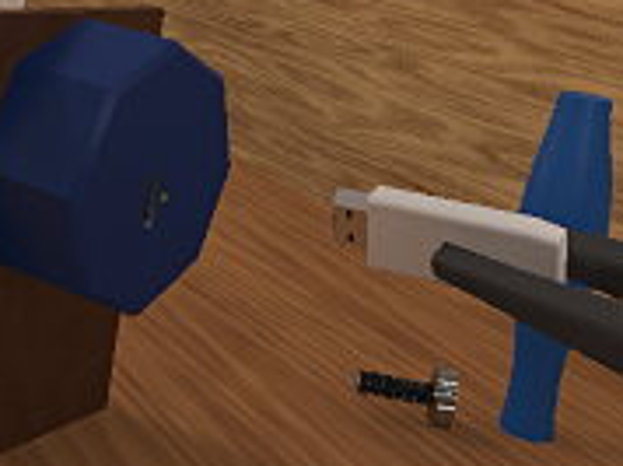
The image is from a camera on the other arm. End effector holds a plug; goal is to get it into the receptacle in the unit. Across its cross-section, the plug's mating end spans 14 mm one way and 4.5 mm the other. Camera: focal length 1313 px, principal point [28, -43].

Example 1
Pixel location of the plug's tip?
[336, 217]
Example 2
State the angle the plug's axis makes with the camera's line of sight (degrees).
70°
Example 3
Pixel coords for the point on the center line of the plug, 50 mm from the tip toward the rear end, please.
[558, 267]
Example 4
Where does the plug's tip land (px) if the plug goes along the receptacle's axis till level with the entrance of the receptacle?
[156, 160]
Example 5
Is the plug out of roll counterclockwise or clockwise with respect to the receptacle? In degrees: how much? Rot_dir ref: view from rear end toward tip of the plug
Hard to tell from this view: probably between 4° counterclockwise and 31° counterclockwise. A closer look or another angle would help.
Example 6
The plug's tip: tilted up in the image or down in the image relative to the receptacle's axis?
down
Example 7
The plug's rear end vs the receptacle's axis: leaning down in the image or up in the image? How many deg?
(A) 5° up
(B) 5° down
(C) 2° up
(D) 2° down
A
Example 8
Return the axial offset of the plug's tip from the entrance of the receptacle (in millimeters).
51 mm
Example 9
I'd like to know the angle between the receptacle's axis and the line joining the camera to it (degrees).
59°
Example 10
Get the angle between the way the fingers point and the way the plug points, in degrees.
8°
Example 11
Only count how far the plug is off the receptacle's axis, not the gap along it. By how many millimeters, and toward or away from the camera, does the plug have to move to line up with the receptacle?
3 mm away from the camera.
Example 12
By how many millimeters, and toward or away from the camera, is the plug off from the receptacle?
3 mm toward the camera.
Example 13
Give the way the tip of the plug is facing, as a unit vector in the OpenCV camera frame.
[-0.82, -0.10, 0.57]
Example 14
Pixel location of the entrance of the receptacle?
[151, 200]
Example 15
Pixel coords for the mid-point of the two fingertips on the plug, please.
[453, 239]
